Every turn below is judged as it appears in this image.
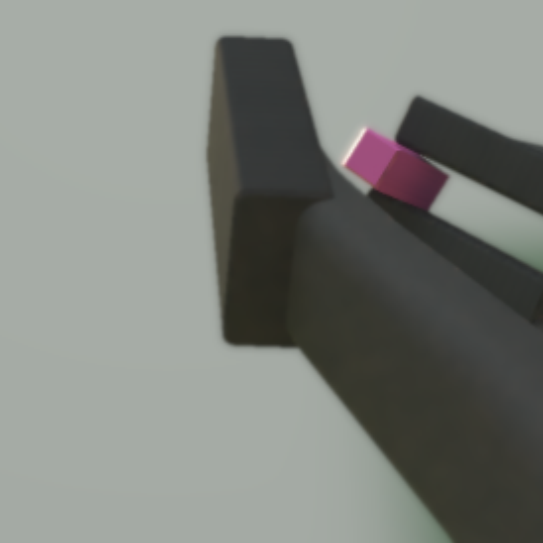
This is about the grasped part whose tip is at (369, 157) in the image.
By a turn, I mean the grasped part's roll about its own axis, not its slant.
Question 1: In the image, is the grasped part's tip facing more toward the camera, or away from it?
toward

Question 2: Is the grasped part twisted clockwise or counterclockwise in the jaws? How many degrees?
clockwise, 7 degrees
